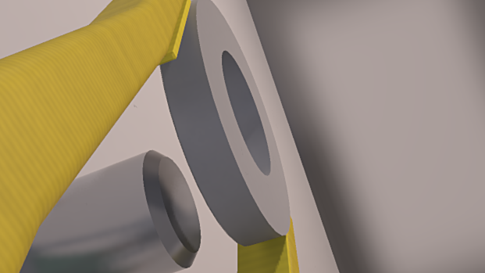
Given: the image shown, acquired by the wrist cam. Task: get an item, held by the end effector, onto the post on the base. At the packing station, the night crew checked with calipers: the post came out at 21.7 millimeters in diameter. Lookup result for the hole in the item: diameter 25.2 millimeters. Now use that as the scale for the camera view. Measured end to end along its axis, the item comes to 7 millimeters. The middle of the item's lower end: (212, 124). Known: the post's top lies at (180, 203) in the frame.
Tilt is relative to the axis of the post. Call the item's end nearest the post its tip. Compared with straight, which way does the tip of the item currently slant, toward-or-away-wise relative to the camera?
Away from the camera

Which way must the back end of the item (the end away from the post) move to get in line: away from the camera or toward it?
Away from the camera

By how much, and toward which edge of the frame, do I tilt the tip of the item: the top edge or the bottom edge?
2° toward the bottom edge

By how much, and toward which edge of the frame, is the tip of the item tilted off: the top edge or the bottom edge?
2° toward the top edge

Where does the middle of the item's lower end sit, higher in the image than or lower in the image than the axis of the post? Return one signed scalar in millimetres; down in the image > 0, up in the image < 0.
-11.7

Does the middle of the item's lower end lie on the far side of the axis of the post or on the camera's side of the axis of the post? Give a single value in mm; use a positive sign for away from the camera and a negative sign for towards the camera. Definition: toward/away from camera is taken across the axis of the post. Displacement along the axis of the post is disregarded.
8.8
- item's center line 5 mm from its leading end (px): (236, 116)
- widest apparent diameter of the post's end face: 101 px
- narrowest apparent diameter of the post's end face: 30 px
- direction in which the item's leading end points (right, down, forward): [-0.92, 0.33, 0.20]
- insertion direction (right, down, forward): [-0.92, 0.36, 0.15]
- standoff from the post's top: 8.5 mm
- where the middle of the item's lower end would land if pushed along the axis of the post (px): (172, 139)
